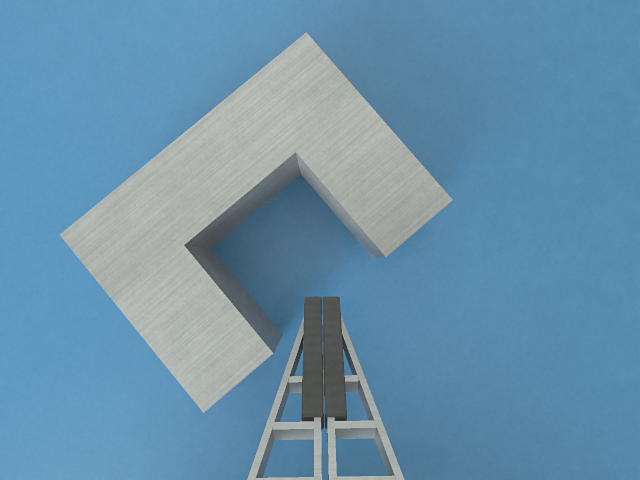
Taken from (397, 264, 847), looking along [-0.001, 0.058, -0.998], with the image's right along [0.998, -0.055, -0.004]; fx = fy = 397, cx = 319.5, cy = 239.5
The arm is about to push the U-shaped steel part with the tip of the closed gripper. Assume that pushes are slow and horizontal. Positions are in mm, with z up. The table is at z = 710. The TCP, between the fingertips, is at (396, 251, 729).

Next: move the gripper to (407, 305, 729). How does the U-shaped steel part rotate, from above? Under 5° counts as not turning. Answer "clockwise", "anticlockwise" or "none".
anticlockwise

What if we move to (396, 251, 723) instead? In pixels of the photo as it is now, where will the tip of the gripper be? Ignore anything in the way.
(322, 302)

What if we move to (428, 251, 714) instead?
(416, 294)
